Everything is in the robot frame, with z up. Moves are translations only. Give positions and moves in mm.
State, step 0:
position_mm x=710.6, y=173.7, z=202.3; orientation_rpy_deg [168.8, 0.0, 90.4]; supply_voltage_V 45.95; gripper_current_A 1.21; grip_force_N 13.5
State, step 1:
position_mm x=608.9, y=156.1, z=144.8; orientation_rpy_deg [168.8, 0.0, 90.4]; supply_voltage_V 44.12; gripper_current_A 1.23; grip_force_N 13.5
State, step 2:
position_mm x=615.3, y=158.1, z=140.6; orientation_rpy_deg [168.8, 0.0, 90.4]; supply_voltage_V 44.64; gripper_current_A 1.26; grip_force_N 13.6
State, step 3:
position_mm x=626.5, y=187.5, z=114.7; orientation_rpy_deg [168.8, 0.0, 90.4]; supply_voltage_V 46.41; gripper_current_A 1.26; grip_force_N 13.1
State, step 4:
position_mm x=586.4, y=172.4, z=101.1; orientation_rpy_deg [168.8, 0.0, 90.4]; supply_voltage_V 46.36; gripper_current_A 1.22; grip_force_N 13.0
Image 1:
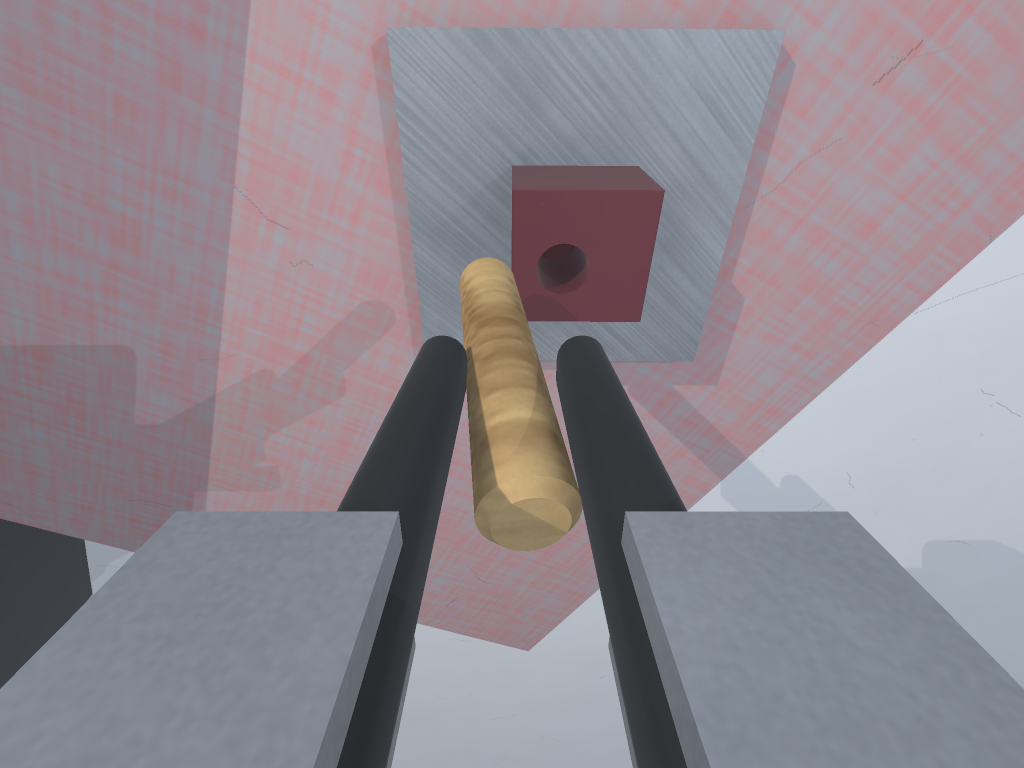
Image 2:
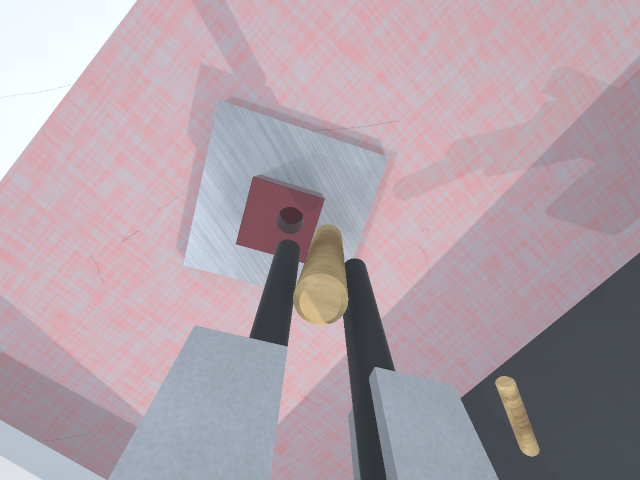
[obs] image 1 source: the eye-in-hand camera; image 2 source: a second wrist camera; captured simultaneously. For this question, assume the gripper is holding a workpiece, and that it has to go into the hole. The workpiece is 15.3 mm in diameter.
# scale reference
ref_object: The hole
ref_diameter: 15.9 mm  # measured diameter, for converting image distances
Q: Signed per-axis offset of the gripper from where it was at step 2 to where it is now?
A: x=-28.9, y=14.3, z=-39.5
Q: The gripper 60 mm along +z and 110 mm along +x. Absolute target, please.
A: x=696.4, y=172.4, z=161.1
